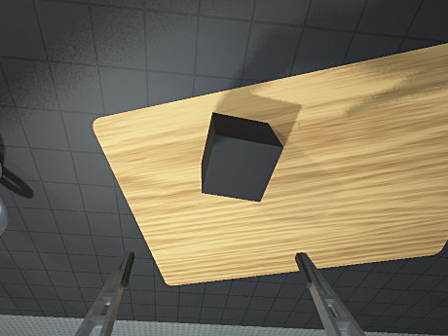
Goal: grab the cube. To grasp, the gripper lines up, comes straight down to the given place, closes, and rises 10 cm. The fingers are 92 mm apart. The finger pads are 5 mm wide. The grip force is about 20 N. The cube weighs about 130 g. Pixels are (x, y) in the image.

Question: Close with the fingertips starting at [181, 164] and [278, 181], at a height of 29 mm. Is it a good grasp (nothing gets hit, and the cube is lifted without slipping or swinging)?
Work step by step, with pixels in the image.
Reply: Way in: clear.
The fingers overlap it by 23 mm from their tips.
Width at the pads: 52 mm
Once gripped, the pads press on it head-on.
Weight: about 130 g
Center of mass: [236, 156], 16 mm horizontally from the middle of where it's gripped
The pads can hold that.
Answer: Yes
